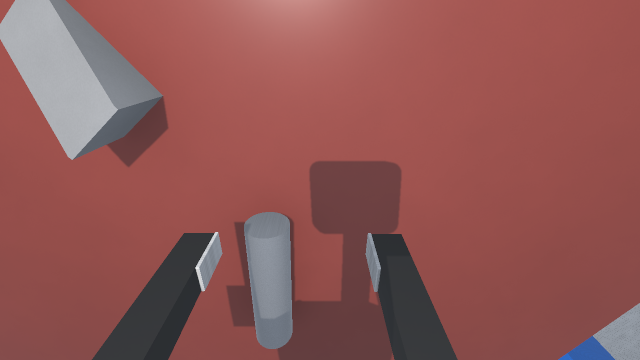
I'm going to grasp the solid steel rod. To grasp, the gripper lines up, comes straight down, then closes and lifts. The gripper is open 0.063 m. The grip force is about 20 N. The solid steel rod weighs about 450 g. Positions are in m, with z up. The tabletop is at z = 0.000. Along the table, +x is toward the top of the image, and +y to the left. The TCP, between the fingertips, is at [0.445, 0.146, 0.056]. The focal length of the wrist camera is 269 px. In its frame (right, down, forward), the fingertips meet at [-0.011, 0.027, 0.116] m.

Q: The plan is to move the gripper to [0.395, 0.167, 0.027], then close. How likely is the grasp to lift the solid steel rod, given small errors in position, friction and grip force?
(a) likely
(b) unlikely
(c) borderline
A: b

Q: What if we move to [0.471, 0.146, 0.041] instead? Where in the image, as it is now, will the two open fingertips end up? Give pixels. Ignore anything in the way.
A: [221, 173] and [365, 174]

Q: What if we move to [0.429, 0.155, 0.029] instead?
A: [223, 234] and [339, 235]

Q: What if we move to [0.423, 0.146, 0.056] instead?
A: [228, 279] and [363, 280]

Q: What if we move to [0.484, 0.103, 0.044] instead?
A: [320, 147] and [473, 148]
